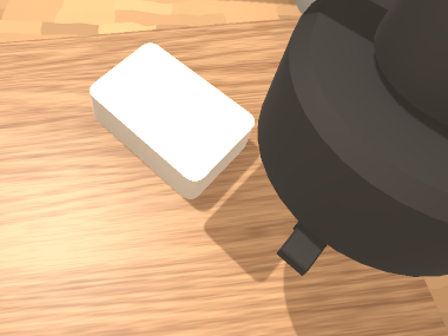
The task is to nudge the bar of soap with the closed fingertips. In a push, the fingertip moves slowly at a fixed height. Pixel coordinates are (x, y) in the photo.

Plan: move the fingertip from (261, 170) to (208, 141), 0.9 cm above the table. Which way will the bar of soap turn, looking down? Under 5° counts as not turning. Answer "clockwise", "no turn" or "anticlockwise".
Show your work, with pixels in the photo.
In the photo, it goes mostly left.
The center of mass is at (169, 116).
The push's line passes through the center of mass.
Pushing left, through the center of mass, slides it with almost no turn.
Answer: no turn
